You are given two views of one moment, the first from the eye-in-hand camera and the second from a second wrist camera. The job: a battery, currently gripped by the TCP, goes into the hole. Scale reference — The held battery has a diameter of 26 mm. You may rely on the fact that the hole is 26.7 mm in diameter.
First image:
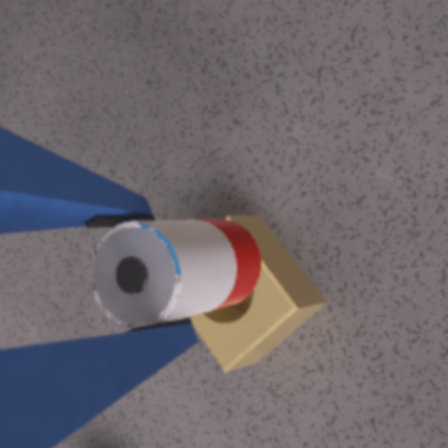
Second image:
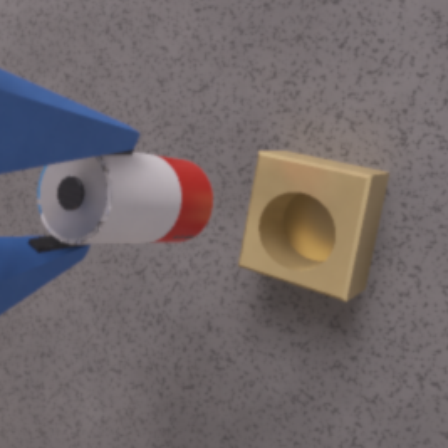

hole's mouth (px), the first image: (221, 286)
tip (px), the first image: (221, 262)
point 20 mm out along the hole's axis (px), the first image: (190, 291)
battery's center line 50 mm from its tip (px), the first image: (133, 275)
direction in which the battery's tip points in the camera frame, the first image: [0.52, -0.01, 0.86]
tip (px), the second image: (177, 200)
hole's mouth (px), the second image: (295, 231)
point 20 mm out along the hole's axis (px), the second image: (273, 237)
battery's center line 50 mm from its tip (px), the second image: (72, 193)
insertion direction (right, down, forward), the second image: [0.60, 0.00, 0.80]
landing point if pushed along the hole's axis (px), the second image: (230, 193)
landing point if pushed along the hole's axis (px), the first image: (281, 256)

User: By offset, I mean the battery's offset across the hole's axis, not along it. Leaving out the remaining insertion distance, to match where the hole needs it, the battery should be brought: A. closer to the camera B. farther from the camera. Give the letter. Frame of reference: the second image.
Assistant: A

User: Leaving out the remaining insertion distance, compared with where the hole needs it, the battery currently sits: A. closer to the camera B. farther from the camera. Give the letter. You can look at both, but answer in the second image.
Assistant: B

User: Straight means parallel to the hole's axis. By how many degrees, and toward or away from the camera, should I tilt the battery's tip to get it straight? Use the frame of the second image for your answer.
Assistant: 2.2 degrees, away from the camera.

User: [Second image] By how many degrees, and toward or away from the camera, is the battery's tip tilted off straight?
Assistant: 2.2 degrees, toward the camera.

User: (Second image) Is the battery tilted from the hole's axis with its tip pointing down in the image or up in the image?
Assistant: down

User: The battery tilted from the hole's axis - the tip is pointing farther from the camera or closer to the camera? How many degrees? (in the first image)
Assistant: farther, 6.8 degrees

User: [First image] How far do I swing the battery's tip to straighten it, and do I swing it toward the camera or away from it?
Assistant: 6.8°, toward the camera

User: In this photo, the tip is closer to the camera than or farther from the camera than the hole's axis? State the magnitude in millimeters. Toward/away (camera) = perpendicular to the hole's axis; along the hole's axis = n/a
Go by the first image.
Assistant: closer, 25.5 mm
